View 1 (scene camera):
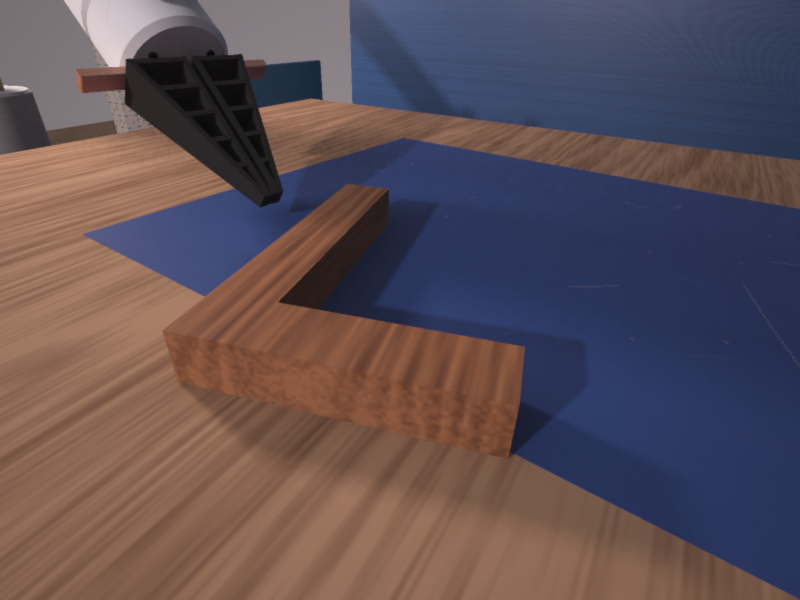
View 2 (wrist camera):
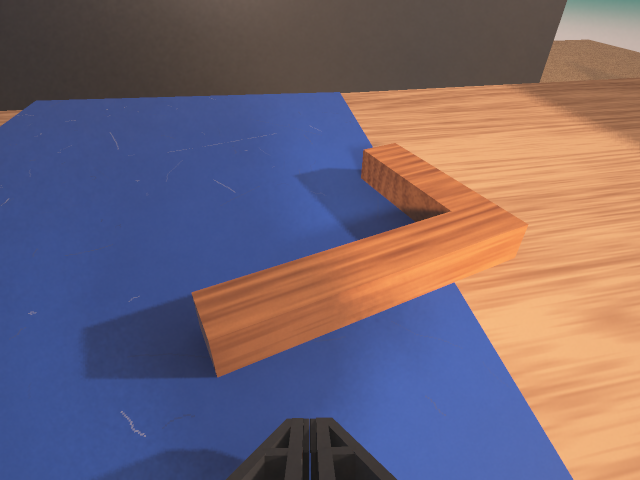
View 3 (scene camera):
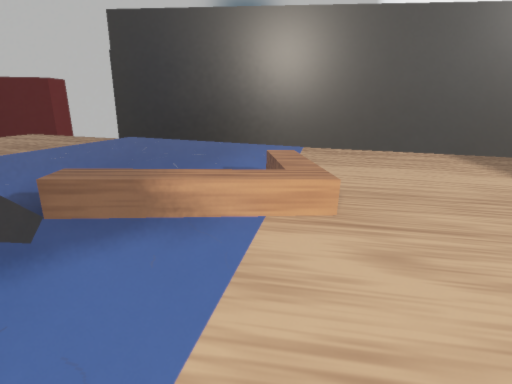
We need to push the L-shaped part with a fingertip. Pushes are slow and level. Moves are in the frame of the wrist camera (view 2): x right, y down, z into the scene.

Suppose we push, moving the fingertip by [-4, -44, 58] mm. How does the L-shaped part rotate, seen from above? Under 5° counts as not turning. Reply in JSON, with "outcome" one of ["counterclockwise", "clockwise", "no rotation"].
{"outcome": "clockwise"}
